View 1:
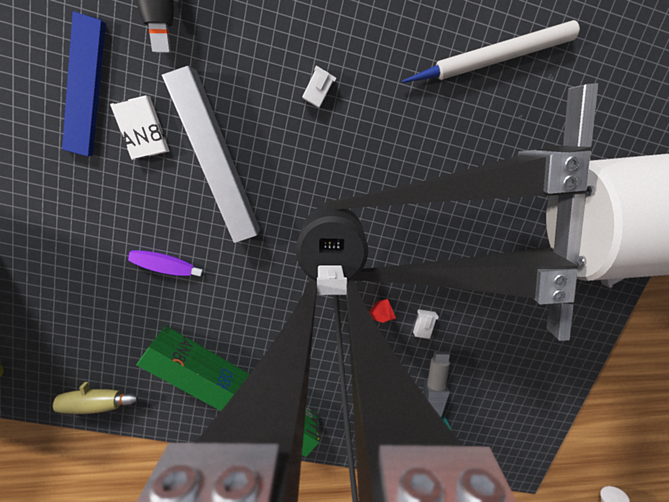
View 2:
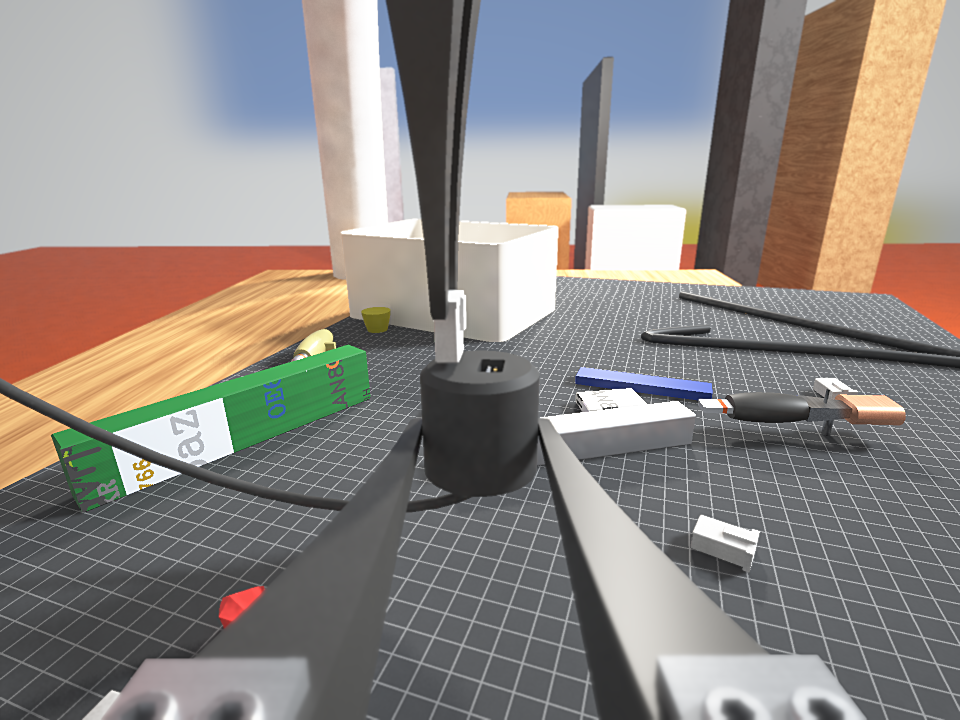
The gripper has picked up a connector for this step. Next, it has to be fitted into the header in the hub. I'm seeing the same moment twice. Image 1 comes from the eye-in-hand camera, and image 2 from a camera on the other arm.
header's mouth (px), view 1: (331, 246)
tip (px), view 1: (330, 272)
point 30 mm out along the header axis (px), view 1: (331, 268)
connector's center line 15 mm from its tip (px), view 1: (331, 284)
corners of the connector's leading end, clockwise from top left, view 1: (318, 265), (341, 265), (341, 278), (318, 278)
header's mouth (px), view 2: (491, 365)
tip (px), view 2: (449, 356)
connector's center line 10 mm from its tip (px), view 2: (448, 322)
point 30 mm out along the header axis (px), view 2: (491, 259)
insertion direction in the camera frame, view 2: [0.01, 0.95, 0.30]
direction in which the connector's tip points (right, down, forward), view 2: [0.02, 0.94, 0.35]
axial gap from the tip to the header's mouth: 0.0023 m
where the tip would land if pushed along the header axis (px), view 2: (450, 363)
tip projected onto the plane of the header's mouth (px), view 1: (330, 270)
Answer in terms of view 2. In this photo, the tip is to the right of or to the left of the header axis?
left
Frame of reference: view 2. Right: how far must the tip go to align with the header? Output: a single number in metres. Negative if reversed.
0.0119
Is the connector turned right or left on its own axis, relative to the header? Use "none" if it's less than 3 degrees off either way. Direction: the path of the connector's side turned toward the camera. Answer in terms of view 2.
none
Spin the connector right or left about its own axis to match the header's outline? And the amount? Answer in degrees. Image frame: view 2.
left, 1 degree
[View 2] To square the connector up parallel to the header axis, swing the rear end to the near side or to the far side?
far side
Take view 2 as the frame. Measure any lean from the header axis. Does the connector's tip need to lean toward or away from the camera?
It needs to lean toward the camera.
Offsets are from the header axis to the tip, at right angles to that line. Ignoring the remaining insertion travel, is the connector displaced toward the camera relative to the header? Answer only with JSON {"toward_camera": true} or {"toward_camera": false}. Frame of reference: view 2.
{"toward_camera": false}
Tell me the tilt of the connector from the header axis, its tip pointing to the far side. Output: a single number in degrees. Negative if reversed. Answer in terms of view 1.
0
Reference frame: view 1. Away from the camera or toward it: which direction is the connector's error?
Away from the camera.
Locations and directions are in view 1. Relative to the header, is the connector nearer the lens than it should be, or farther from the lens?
Farther
